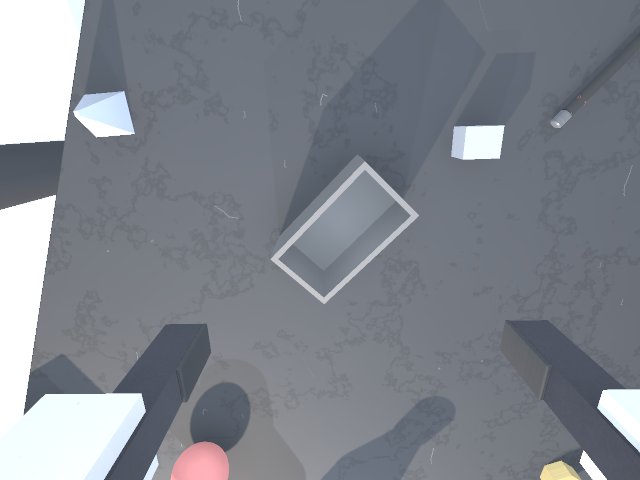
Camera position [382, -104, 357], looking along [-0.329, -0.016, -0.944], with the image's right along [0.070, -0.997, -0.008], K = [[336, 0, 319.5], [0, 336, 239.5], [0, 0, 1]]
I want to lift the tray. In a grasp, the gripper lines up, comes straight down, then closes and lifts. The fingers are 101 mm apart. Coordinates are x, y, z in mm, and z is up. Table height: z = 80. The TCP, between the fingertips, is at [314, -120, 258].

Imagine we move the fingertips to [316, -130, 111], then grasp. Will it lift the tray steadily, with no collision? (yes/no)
yes

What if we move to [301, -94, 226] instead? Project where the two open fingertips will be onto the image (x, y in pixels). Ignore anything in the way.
[175, 315] and [402, 312]
